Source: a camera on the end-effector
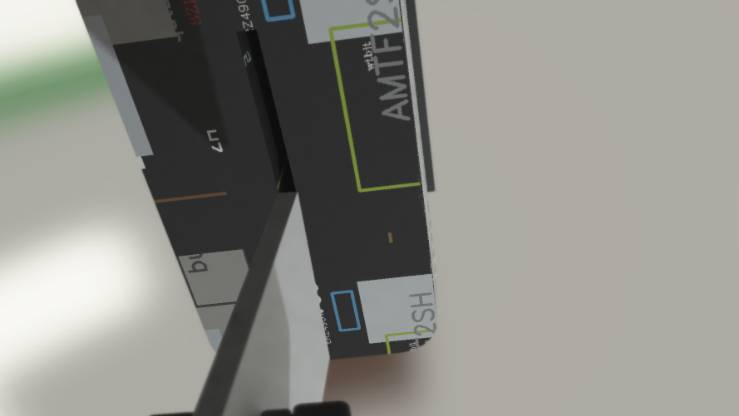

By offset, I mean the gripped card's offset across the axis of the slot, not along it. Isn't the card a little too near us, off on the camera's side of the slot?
No
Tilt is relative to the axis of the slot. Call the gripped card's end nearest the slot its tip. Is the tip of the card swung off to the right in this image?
Yes.
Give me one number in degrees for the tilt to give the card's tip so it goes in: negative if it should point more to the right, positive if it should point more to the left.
+2°
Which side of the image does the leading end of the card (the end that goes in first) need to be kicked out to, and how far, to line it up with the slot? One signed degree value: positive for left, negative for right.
2°
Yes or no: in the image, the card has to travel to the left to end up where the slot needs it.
Yes
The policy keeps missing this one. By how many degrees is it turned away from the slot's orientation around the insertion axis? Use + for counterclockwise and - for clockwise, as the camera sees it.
-2°
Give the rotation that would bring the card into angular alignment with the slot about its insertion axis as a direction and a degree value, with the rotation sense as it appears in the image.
anticlockwise 2 deg
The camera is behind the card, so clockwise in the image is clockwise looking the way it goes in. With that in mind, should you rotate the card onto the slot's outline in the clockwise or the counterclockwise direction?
Rotate it in the counterclockwise direction.
